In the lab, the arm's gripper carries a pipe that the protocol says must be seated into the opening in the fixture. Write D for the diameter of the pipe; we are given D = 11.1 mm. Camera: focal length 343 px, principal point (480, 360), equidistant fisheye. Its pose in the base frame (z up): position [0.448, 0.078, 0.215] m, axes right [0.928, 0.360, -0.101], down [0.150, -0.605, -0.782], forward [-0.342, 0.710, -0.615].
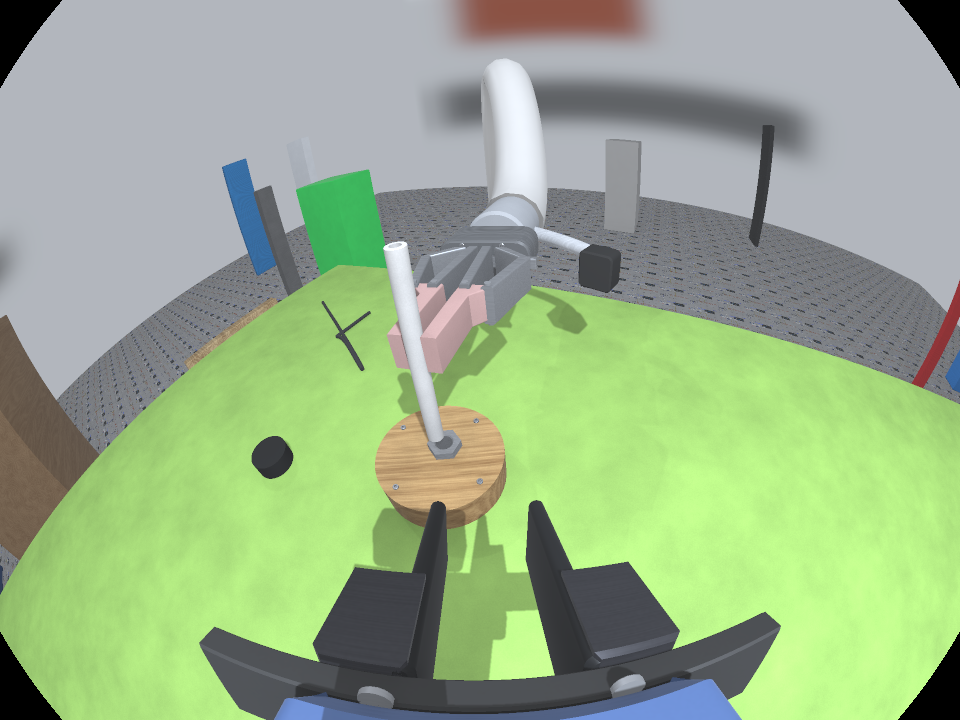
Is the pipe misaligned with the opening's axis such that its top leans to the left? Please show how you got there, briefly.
Tip at (435, 435)
50 mm back along its center line: (422, 381)
If it were straight, that would be at (419, 381)
The difference has a component of 2.9 px to the right
At about 1.72 px/mm, that's 2.9 / 1.72 = 1.7 mm
Its top leans asin(1.7 / 50) = 2° that way, so its tip points to the left
Answer: no
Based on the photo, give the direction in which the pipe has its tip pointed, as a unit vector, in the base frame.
[-0.04, 0.00, -1.00]
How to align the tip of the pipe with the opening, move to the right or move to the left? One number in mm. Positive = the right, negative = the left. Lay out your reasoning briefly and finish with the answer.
Tip at (435, 435), opening at (443, 441)
Gap along the axis ≈ 4.9 mm
Pushed straight in, it lands at (437, 440)
Its miss has a component of 5.9 px to the left
Scale that way ≈ 1.45 px/mm
Offset = 5.9 / 1.45 = 4.1 mm
Answer: 4.1
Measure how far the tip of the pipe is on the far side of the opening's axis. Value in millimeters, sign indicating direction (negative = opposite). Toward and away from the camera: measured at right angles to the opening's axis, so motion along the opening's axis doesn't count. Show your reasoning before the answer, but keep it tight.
Tip at (435, 435), opening at (443, 441)
Gap along the axis ≈ 4.9 mm
Pushed straight in, it lands at (437, 440)
Its miss has a component of 3.4 px further from the camera
Scale that way ≈ 1.11 px/mm
Offset = 3.4 / 1.11 = 3.1 mm
Answer: 3.1
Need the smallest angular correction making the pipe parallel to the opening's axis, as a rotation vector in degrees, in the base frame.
[0, -2, 0]
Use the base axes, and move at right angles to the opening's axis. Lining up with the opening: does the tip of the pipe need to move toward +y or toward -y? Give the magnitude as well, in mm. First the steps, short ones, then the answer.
Move to the right ≈ 4.1 mm, along [0.78, 0.62, 0.00]
Move further from the camera ≈ -3.1 mm, along [-0.62, 0.78, 0.00]
y: 4.1 × 0.62 + -3.1 × 0.78 = 0.1 mm
Answer: 0.1 mm +y
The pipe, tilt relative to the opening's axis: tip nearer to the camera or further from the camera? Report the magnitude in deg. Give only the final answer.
1° further
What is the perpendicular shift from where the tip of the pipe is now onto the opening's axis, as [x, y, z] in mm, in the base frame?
[5.1, 0.1, 0.0]
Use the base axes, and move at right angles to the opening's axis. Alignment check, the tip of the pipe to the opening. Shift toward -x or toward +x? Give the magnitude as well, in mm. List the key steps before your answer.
Move to the right ≈ 4.1 mm, along [0.78, 0.62, 0.00]
Move further from the camera ≈ -3.1 mm, along [-0.62, 0.78, 0.00]
x: 4.1 × 0.78 + -3.1 × -0.62 = 5.1 mm
Answer: 5.1 mm +x
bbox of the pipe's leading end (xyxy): [427, 429, 443, 442]
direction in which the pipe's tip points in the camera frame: [0.06, 0.78, 0.62]
